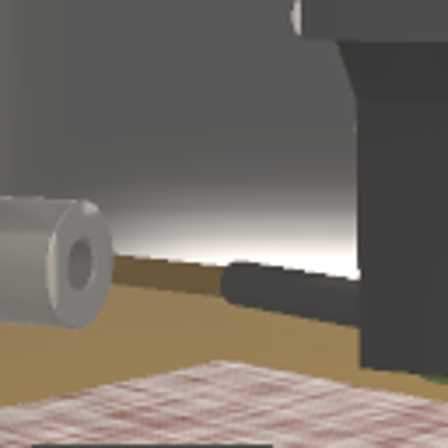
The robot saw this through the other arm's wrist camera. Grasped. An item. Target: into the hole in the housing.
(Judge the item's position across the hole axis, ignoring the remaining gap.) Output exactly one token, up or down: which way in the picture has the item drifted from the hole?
down

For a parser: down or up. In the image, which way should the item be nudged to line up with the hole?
up

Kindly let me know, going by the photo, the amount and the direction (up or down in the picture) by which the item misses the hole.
Down, 1 mm

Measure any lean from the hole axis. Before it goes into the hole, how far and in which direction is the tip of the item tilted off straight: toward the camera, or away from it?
22° away from the camera

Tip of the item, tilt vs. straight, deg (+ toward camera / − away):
-22°

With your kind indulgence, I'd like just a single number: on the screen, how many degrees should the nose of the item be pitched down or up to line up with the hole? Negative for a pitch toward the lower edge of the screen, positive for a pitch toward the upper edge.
-4°

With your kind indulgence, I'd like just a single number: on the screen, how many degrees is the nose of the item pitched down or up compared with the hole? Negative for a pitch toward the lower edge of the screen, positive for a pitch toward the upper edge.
+4°
